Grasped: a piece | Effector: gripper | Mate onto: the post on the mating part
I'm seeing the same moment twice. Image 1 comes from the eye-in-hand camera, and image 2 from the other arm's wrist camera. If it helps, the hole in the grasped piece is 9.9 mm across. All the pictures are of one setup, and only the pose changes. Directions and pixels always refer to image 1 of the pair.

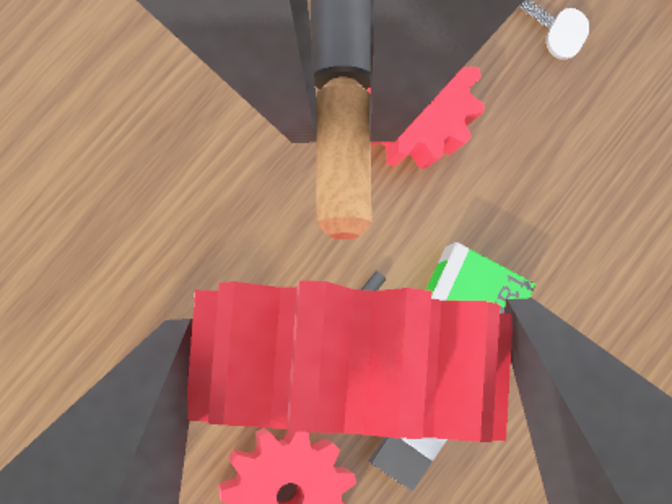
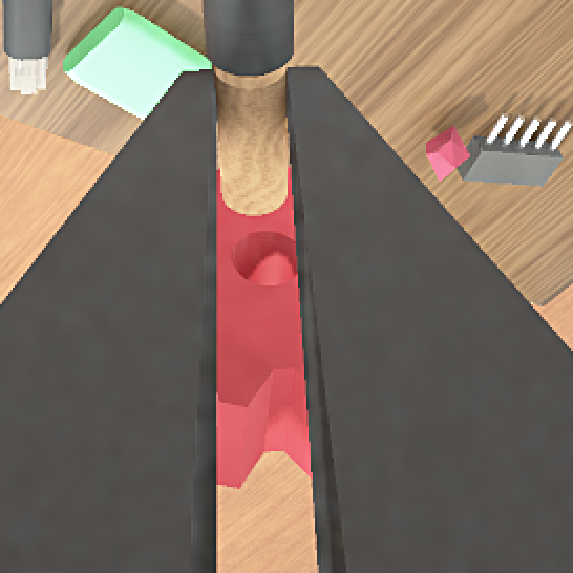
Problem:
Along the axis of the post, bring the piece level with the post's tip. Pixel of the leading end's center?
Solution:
x=353, y=236
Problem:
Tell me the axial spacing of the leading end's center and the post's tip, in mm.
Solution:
11

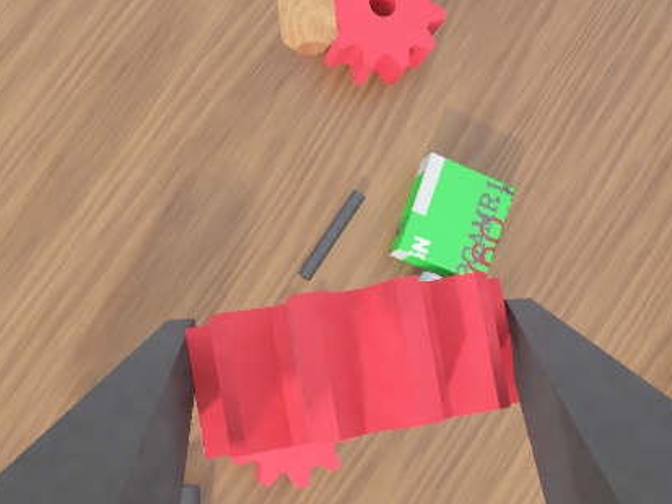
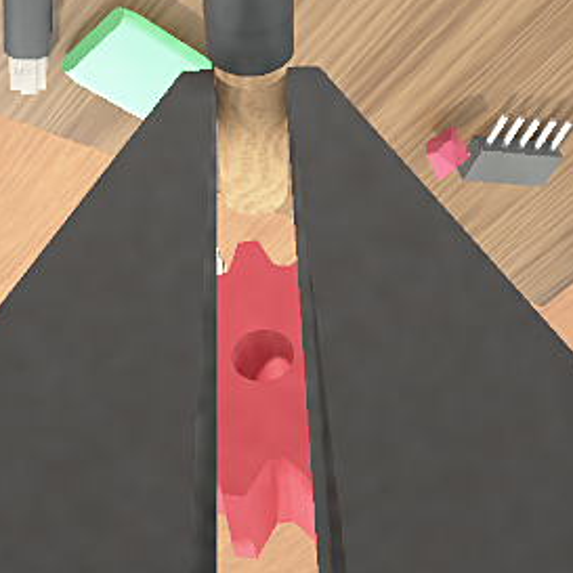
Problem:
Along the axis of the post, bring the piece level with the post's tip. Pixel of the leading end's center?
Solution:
x=316, y=63
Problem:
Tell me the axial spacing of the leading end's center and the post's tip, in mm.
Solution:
39
